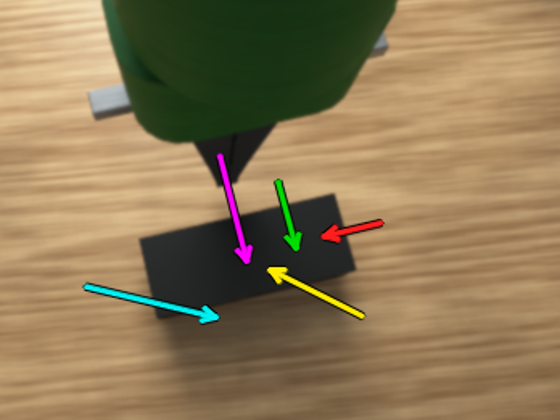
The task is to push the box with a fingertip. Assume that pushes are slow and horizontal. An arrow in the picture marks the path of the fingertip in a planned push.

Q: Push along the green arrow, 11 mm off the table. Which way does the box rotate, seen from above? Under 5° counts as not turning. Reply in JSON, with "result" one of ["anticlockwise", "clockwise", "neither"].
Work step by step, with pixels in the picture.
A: The push goes from (278, 181) to (296, 247).
In the picture, it goes mostly down.
The center of mass is at (244, 258).
The push's line passes right of the center of mass.
Pushing down, right of the center of mass, turns it clockwise.
Answer: {"result": "clockwise"}
